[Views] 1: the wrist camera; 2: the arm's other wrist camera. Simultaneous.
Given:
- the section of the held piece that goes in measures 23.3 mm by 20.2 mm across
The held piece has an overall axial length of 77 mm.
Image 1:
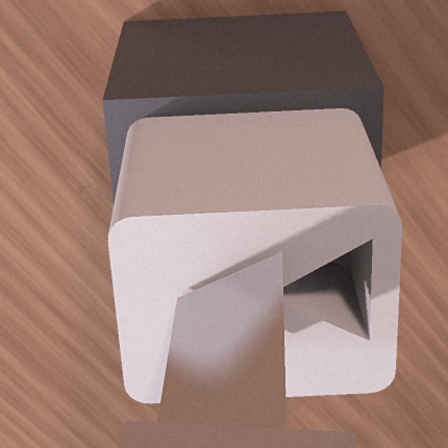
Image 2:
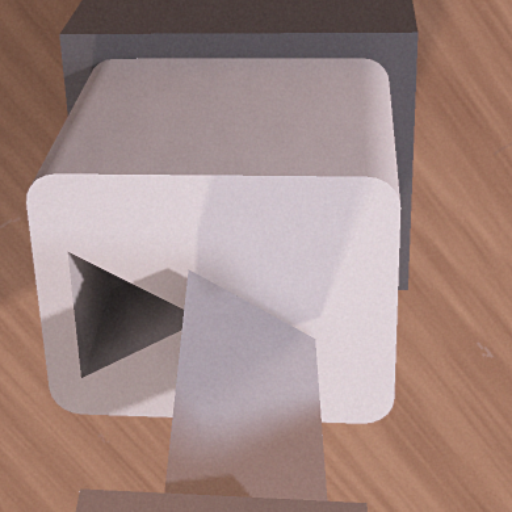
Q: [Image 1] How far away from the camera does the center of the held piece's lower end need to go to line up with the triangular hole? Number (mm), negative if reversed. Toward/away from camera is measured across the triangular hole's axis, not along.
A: 3

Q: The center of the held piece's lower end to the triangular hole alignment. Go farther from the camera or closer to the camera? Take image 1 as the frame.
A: farther

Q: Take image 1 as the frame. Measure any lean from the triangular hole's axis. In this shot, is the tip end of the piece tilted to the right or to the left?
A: It's tilted to the right.

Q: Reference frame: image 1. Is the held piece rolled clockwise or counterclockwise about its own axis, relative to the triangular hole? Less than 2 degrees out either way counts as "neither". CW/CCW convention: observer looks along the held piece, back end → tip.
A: clockwise

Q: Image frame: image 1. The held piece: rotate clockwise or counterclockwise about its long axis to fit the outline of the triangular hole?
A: counterclockwise

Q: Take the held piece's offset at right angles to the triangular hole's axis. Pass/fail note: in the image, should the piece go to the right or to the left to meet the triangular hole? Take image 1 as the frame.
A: To the right

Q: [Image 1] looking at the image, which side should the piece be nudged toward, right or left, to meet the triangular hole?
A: right
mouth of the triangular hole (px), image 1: (336, 292)
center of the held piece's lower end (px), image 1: (245, 300)
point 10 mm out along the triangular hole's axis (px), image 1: (343, 321)
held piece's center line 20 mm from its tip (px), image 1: (242, 363)
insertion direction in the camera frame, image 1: [-0.02, -0.44, 0.90]
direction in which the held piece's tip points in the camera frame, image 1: [0.04, -0.44, 0.90]
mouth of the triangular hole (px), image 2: (117, 317)
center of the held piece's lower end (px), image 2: (229, 334)
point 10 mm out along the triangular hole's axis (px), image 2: (105, 353)
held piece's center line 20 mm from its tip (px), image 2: (226, 414)
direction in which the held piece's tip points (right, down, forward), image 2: [0.04, -0.44, 0.90]
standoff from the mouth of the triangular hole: 3 mm
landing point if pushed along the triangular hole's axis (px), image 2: (231, 325)
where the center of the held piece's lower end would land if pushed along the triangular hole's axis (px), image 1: (244, 293)

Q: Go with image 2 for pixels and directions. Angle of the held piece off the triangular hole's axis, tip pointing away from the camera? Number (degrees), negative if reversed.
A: 1

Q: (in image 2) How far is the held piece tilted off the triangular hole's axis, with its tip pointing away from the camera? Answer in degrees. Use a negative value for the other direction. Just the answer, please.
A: 1
